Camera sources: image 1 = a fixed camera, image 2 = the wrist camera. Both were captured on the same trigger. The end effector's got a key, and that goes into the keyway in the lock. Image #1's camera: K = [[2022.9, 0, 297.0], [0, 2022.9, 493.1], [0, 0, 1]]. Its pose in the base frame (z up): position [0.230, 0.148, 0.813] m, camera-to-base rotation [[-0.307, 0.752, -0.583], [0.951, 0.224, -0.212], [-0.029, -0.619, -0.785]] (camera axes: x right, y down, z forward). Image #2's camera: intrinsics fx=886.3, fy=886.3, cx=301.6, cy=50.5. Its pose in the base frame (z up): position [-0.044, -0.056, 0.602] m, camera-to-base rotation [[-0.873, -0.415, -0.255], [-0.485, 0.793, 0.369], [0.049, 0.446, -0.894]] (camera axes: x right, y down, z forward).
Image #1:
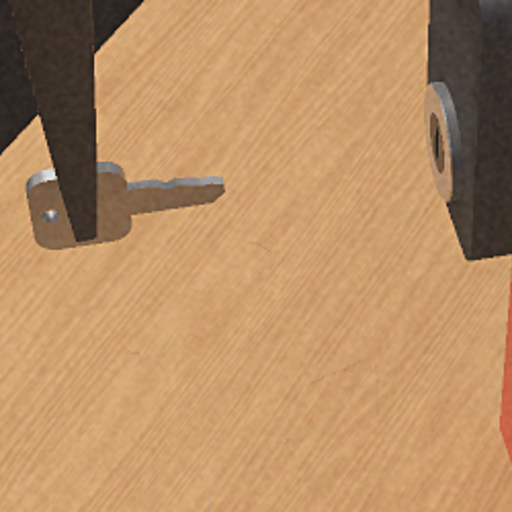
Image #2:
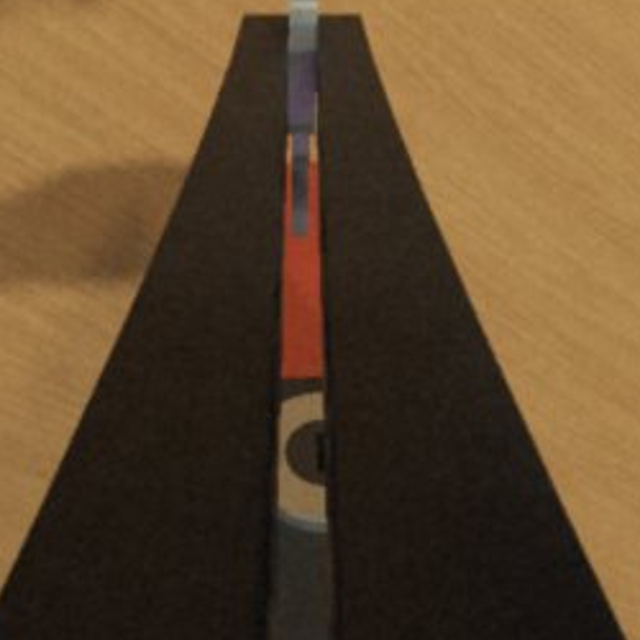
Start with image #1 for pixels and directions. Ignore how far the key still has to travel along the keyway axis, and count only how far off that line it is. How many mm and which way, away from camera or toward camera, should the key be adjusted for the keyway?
4 mm away from the camera.
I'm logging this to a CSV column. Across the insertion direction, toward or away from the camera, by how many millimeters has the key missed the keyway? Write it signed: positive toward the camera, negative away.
4
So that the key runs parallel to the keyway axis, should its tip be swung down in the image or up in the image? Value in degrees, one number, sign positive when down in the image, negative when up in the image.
0
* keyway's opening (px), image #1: (437, 143)
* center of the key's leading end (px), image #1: (223, 184)
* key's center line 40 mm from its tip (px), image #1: (51, 210)
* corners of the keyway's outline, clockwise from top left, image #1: (436, 125), (439, 132), (438, 160), (435, 153)
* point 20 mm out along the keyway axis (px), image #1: (353, 155)
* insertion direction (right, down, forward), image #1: [0.98, -0.17, 0.10]
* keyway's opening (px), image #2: (323, 451)
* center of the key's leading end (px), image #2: (299, 231)
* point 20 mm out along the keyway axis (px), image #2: (325, 371)
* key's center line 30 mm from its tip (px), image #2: (301, 58)
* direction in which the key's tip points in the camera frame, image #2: [-0.01, 0.90, 0.44]
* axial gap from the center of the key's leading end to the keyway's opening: 52 mm
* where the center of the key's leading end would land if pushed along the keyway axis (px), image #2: (299, 459)
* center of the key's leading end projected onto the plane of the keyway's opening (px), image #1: (441, 150)
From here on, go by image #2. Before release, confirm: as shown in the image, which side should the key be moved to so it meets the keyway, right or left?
Right
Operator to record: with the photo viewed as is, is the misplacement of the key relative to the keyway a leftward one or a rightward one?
Leftward
